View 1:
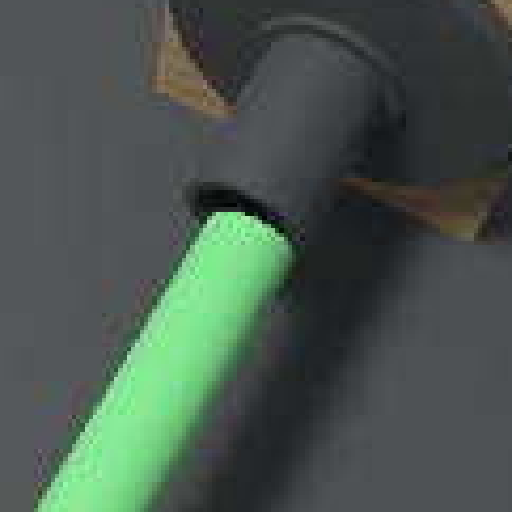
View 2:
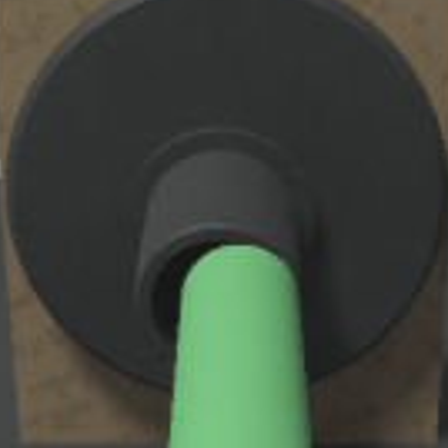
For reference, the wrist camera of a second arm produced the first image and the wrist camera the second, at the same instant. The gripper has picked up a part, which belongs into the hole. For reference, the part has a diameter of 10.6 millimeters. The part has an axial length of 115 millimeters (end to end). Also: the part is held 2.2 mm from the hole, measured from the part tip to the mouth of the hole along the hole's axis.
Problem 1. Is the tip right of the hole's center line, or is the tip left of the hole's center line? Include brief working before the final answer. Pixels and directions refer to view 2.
Tip at (240, 300), hole at (218, 304)
Gap along the axis ≈ 2.2 mm
Pushed straight in, it lands at (240, 291)
Its miss has a component of 21.9 px right
Scale that way ≈ 10.86 px/mm
Offset = 21.9 / 10.86 = 2.0 mm
Answer: right

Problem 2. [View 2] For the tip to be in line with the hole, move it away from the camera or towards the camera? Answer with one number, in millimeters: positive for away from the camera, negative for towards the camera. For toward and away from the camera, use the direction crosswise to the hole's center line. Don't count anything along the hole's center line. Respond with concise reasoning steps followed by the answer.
View 2: tip at (240, 300), hole at (218, 304)
View 1: tip at (250, 240), hole at (242, 222)
Let g be the gap along the axis, d the offset away from view 2's camera, and s the offset to the right in view 2
s ≈ 2.0 mm
In view 2 it looks -0.5 mm out along the axis: 0.39 g + 0.92 d - 0.02 s = -0.5
In view 1 it looks 1.3 mm out along the axis: 0.9 g + 0.44 d - 0.04 s = 1.3
Solving: g = 2.2 mm, d = -1.5 mm
Answer: 1.5
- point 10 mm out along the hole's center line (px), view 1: (201, 291)
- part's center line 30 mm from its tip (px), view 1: (122, 463)
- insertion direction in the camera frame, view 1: [0.50, -0.78, 0.36]
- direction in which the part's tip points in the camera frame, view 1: [0.50, -0.78, 0.36]
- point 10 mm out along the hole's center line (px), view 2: (216, 349)
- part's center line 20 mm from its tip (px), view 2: (240, 396)
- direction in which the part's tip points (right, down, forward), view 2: [0.00, -0.51, 0.86]
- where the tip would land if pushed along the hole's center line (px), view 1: (259, 225)
